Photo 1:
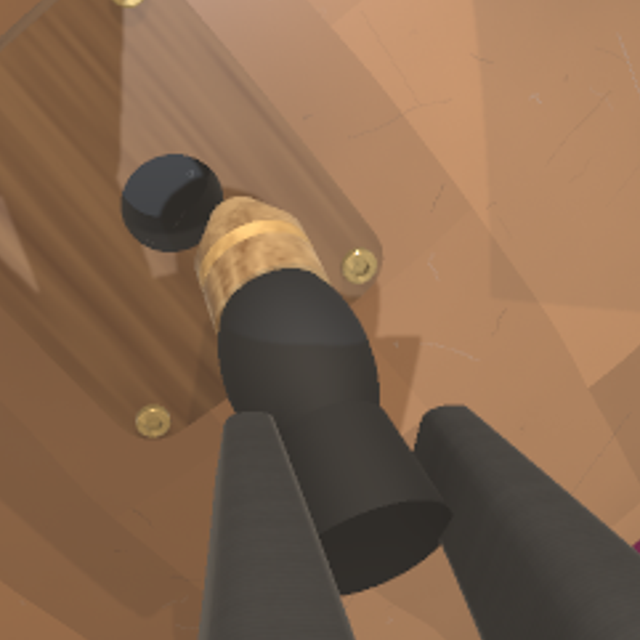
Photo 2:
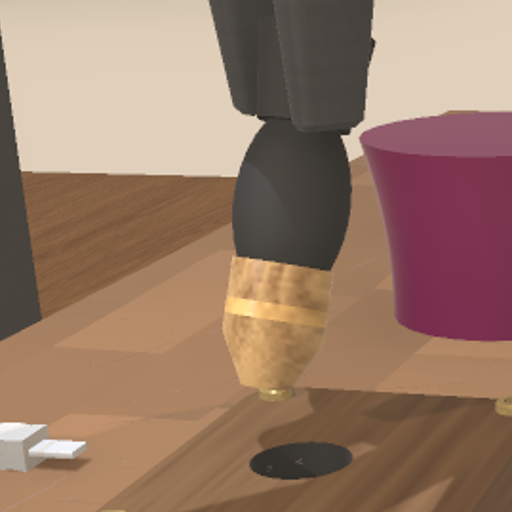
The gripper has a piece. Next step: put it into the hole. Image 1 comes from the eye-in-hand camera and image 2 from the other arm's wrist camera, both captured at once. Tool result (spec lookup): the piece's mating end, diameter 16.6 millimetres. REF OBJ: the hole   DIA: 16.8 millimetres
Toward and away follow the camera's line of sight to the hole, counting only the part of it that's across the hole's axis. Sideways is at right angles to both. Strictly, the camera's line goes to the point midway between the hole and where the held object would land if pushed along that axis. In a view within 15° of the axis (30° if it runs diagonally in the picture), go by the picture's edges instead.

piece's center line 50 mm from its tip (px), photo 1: [345, 490]

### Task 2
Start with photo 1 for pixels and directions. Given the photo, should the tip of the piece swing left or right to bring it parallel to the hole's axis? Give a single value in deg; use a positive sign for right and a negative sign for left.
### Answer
0
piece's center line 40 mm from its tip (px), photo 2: [300, 145]
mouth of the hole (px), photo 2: [301, 460]
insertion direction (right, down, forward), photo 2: [0.02, 0.94, 0.35]
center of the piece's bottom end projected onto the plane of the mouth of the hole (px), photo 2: [271, 447]

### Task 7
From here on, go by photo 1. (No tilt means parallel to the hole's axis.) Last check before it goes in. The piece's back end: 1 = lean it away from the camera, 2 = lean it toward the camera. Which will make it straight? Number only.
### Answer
2

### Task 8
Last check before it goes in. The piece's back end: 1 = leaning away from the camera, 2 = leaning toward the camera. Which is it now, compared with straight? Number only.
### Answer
1
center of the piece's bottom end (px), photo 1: [235, 218]
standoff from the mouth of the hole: 10.5 mm
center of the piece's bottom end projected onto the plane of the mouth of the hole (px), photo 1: [225, 196]
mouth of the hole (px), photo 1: [172, 204]
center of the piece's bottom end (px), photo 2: [265, 387]

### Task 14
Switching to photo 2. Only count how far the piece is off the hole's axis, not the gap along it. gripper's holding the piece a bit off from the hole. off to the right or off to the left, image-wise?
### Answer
to the left

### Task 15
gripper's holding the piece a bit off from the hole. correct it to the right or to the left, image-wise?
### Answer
to the right
